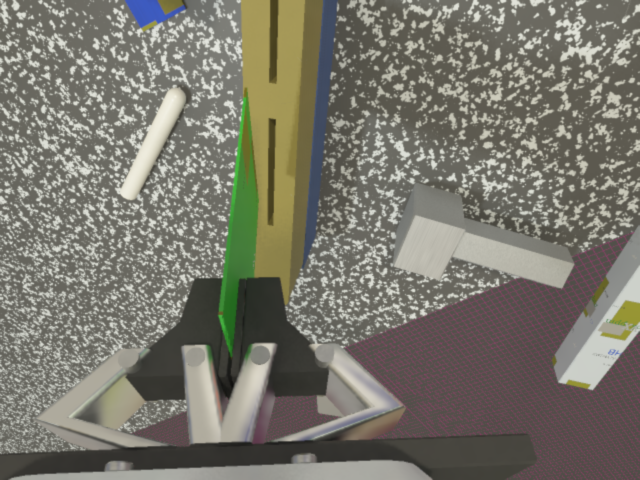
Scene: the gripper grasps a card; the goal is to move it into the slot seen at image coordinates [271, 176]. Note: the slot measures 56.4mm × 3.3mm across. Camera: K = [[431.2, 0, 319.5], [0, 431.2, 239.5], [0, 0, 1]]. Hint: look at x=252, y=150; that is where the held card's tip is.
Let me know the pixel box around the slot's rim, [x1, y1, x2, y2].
[267, 117, 275, 226]

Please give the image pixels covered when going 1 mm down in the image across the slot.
1.9

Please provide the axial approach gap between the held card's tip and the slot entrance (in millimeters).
29

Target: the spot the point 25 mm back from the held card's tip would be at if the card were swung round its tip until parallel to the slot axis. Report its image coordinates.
x=228, y=180

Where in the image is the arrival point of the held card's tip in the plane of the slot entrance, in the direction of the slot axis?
x=274, y=124

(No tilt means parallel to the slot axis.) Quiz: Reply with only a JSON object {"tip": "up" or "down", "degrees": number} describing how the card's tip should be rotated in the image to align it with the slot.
{"tip": "down", "degrees": 16}

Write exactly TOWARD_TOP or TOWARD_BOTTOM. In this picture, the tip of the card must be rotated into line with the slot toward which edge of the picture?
TOWARD_BOTTOM

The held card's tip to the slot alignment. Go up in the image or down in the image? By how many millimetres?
26 mm down

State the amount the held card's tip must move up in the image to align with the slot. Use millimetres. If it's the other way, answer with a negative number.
-26

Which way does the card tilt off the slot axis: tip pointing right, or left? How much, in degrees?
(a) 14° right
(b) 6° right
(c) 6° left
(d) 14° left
d

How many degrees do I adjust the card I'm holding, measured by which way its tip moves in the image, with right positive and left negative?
14°

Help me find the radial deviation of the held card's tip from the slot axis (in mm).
26
